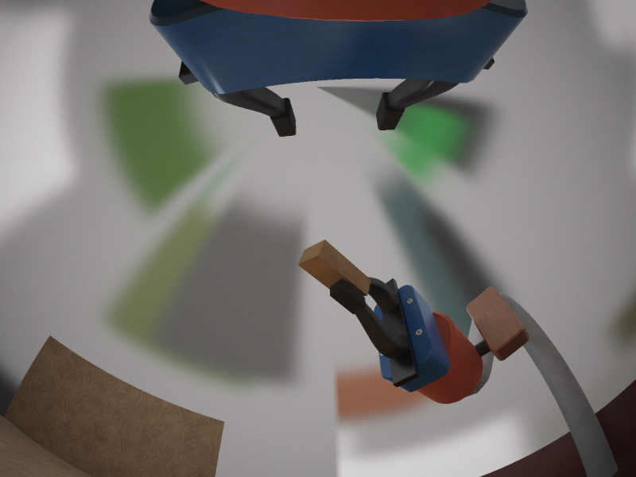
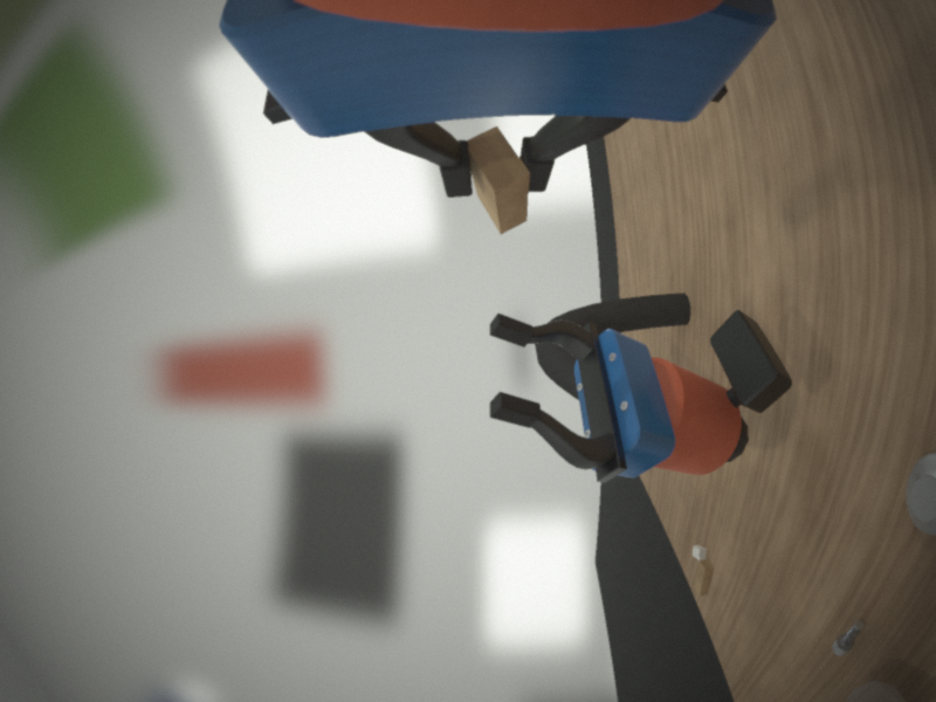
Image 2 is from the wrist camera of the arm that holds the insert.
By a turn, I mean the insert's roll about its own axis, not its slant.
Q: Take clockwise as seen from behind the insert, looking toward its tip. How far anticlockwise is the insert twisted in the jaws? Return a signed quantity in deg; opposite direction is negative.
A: 24
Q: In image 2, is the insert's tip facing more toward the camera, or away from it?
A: away
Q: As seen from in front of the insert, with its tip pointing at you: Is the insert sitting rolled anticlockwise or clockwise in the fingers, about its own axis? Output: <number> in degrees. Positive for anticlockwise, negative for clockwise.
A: -24
